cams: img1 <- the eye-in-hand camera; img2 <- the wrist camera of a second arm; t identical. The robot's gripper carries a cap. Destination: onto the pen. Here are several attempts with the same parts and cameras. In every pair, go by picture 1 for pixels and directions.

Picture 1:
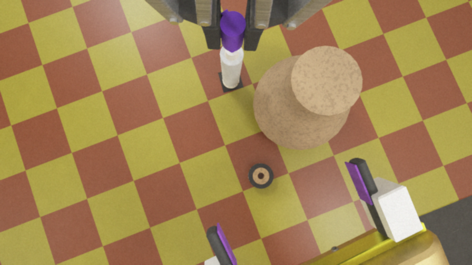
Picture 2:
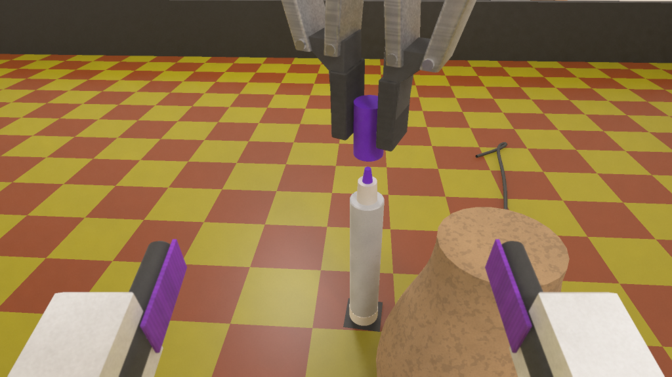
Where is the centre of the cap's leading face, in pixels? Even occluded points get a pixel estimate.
(232, 41)
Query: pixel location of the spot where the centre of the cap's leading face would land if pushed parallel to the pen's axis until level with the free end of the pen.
(232, 45)

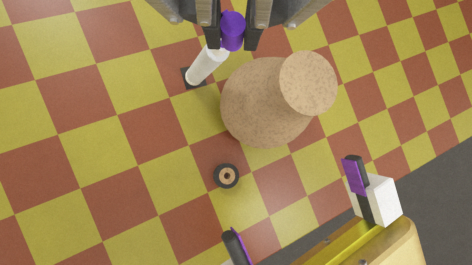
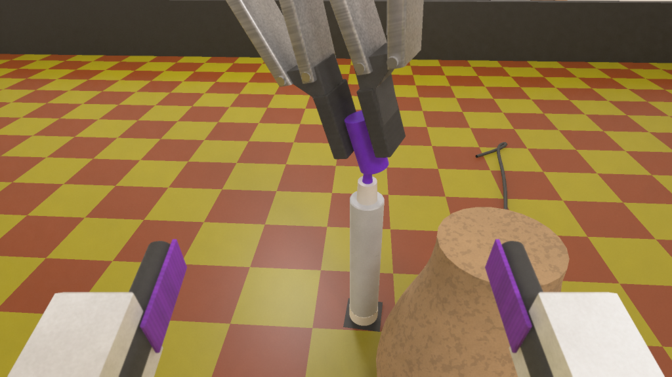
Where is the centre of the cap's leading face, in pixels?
(232, 41)
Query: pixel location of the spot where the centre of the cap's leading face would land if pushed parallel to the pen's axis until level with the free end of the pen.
(231, 42)
